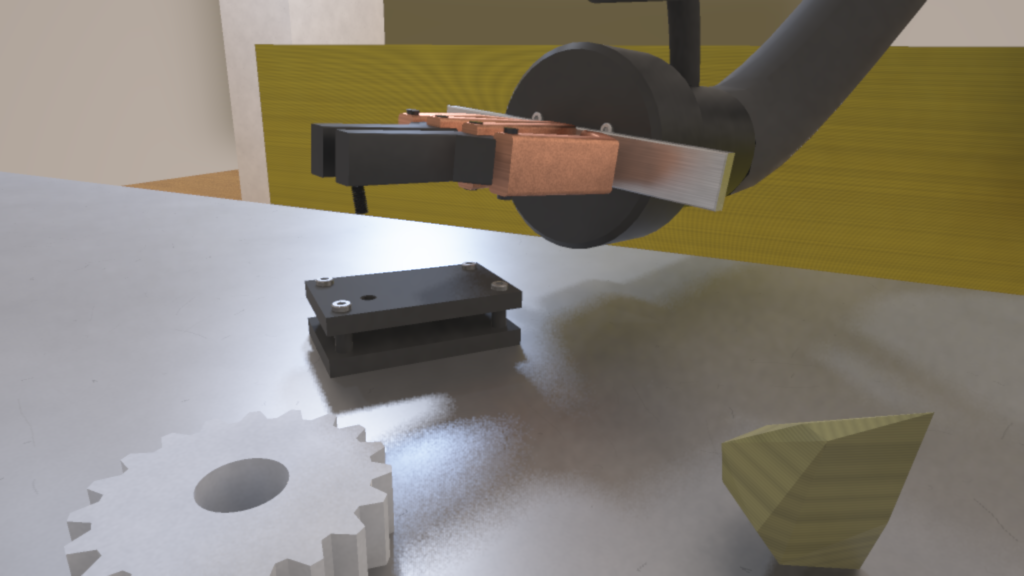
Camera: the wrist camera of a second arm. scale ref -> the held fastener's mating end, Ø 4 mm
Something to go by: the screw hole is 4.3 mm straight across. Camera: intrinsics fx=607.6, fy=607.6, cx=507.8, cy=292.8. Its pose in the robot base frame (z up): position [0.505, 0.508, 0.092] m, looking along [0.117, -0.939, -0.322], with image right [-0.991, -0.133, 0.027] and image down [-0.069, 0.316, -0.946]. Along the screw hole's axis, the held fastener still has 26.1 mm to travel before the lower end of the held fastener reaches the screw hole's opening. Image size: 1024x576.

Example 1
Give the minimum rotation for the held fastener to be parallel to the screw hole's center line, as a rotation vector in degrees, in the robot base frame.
[4, -5, 0]
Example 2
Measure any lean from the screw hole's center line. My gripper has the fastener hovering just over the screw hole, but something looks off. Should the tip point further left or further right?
Further left.
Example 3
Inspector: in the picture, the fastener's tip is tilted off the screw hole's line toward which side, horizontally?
Right
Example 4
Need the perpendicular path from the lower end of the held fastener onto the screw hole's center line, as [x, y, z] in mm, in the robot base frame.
[-0.4, -0.7, 0.0]
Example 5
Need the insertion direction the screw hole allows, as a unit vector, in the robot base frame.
[0.00, 0.00, -1.00]
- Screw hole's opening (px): (368, 297)
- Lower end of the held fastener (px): (361, 212)
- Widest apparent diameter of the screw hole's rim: 14 px
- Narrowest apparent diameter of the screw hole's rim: 5 px
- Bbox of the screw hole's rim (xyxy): [361, 295, 375, 300]
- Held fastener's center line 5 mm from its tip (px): (359, 195)
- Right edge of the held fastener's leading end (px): (368, 211)
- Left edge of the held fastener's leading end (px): (354, 213)
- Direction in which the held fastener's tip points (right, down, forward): [0.07, 0.92, 0.38]
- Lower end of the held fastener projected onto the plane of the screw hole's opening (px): (366, 298)
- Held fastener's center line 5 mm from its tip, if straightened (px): (361, 195)
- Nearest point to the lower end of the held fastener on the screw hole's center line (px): (364, 212)
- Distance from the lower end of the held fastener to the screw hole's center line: 0.8 mm
